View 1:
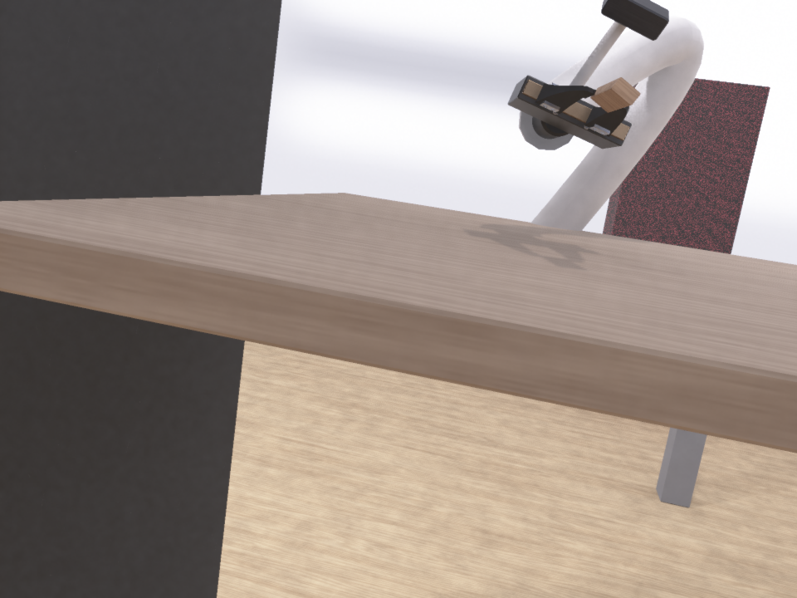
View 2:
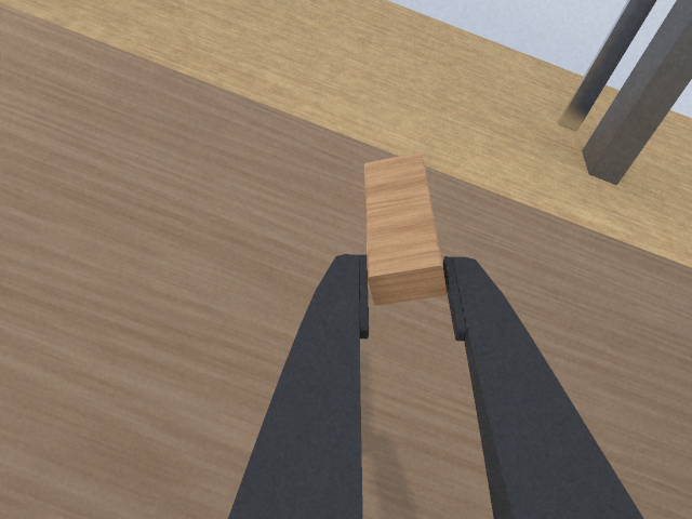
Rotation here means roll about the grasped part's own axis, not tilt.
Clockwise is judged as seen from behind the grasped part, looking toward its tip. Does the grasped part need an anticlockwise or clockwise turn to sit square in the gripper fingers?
Clockwise
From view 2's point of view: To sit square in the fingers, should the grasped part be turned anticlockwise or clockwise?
Clockwise
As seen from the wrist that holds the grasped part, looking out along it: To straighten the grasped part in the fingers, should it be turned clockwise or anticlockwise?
Clockwise
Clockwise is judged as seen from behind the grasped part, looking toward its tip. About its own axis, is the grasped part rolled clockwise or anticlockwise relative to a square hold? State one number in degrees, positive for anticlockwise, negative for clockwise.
+14
